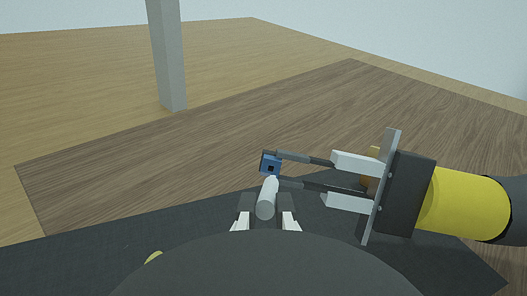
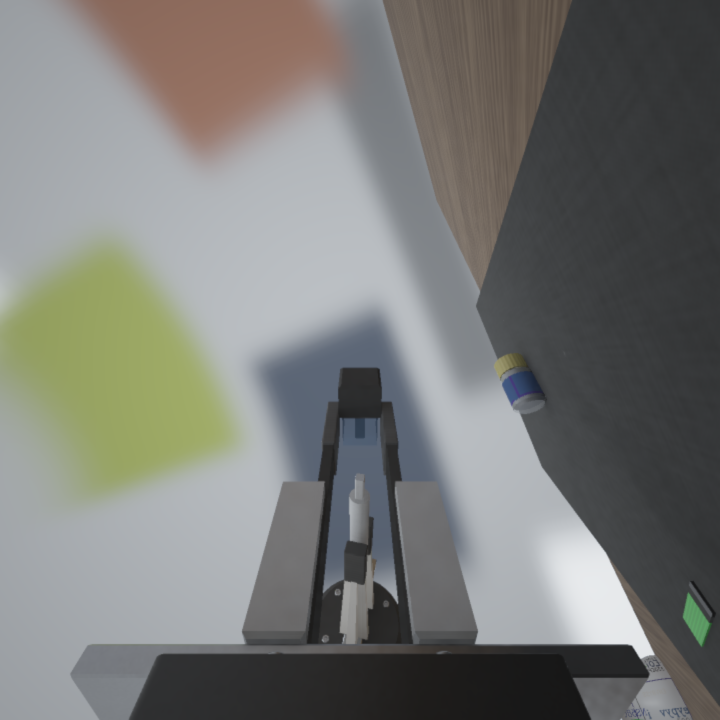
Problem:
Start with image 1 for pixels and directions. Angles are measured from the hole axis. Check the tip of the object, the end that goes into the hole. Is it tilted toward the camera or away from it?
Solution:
Away from it
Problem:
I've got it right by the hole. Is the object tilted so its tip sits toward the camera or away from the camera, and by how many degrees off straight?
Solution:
Tip away from the camera, 2.1°
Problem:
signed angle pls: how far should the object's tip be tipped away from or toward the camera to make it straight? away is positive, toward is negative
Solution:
-2.1°
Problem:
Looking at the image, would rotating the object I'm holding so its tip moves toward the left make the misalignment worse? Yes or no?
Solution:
No
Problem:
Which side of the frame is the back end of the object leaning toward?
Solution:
Left
